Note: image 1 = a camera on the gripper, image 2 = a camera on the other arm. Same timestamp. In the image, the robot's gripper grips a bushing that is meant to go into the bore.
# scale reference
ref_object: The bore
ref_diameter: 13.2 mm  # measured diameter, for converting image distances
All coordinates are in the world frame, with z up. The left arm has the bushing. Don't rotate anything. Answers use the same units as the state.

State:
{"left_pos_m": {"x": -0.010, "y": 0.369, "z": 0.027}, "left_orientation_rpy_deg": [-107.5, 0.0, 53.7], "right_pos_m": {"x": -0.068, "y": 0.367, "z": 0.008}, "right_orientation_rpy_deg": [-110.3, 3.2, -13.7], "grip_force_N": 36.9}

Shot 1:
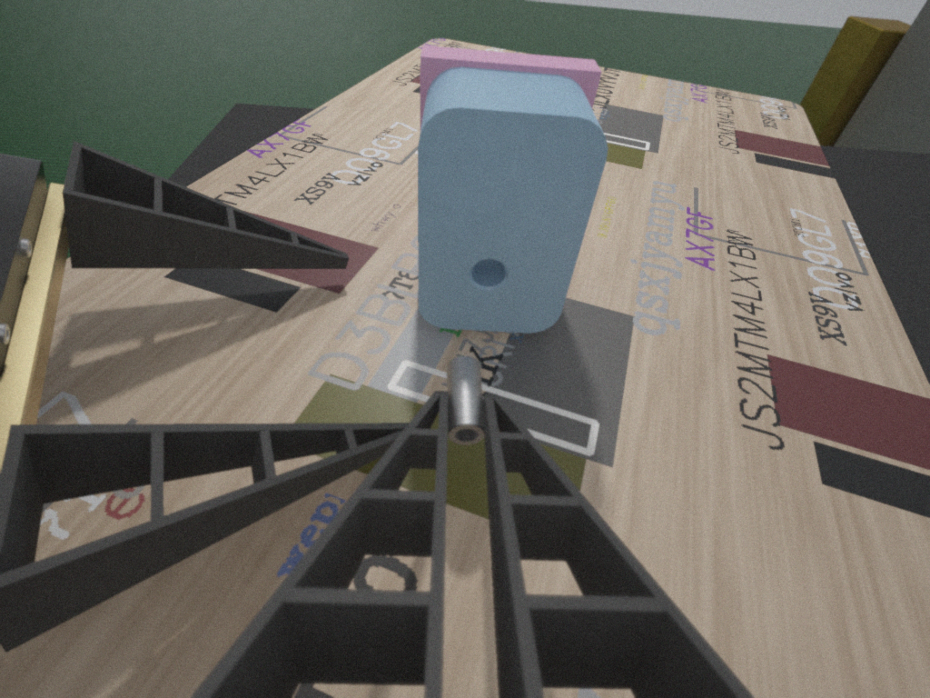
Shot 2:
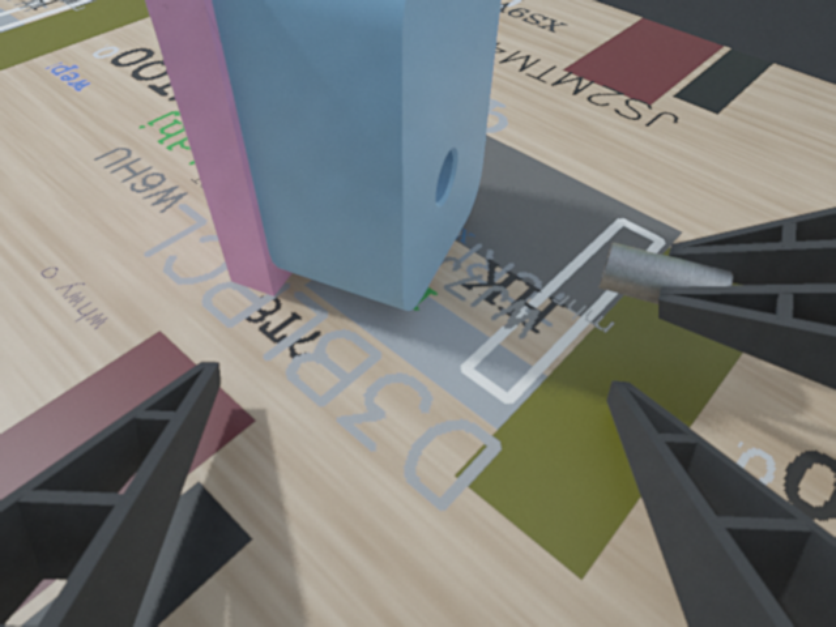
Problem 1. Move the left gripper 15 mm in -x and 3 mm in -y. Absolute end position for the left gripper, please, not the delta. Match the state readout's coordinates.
{"x": -0.025, "y": 0.366, "z": 0.027}
